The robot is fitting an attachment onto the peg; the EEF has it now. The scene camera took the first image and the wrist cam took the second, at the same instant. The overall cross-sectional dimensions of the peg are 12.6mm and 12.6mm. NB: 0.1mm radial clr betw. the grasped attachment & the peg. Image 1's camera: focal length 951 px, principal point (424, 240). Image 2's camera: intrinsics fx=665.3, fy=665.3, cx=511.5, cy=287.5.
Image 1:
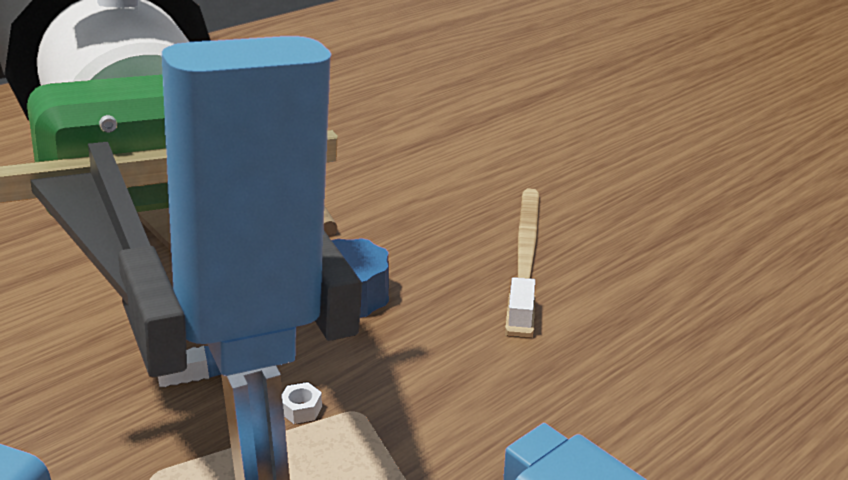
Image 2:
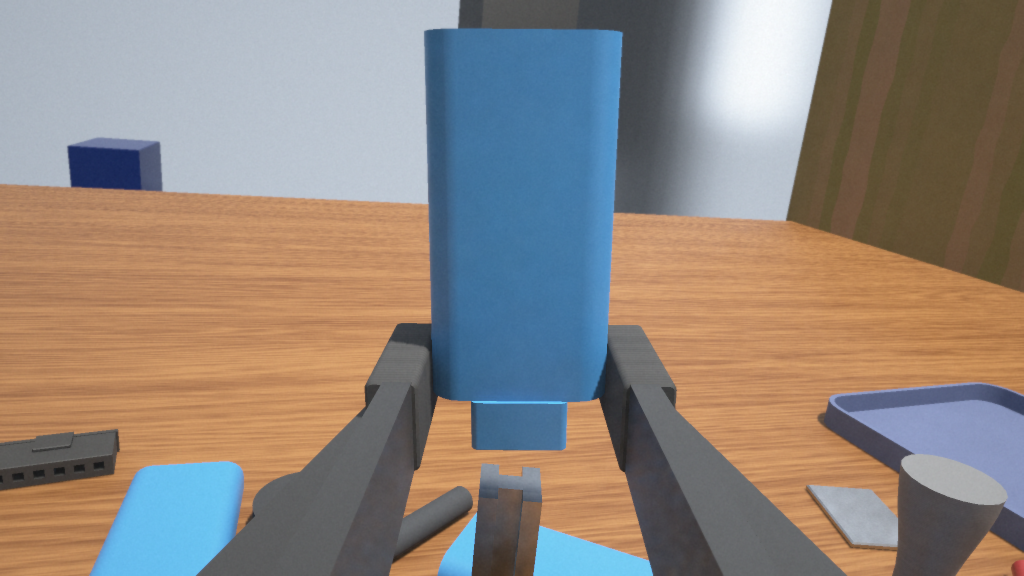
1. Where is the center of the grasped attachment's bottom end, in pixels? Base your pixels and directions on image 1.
(248, 347)
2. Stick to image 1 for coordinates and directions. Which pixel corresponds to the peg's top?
(249, 367)
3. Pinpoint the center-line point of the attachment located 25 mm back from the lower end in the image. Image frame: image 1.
(248, 263)
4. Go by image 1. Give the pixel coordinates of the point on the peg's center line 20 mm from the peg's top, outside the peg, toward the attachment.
(242, 304)
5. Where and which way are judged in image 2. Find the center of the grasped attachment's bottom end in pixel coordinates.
(518, 428)
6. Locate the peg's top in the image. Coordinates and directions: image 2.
(510, 482)
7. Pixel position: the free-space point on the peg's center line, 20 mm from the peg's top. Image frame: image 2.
(519, 393)
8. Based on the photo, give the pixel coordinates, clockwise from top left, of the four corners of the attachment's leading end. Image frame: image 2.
(476, 408), (560, 409), (566, 451), (470, 450)
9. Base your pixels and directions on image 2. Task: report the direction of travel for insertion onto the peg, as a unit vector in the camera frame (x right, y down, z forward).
[-0.09, 0.96, 0.28]
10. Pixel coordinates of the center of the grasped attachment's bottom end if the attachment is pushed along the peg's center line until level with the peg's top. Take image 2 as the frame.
(513, 470)
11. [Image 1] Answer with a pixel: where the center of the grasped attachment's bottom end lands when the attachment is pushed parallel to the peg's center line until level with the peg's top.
(252, 378)
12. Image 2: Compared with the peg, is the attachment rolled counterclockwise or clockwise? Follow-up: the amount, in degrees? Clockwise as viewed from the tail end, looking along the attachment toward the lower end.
0 degrees
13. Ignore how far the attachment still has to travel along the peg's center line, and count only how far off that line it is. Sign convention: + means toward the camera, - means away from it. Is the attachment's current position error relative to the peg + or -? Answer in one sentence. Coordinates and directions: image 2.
The error is -.
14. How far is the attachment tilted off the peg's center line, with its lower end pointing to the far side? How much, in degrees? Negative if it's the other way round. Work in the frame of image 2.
-1
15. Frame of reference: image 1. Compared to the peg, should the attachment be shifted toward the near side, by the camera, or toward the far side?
Toward the far side, 4.6 mm.
